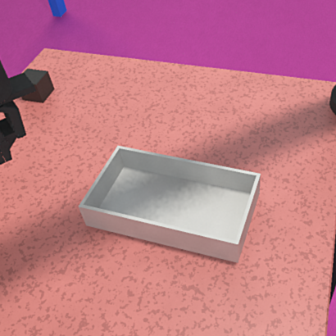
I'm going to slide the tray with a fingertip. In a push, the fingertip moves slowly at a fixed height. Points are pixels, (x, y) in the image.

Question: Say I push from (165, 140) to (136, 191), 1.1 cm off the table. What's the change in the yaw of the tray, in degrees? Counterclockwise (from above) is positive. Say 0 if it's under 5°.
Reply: 32
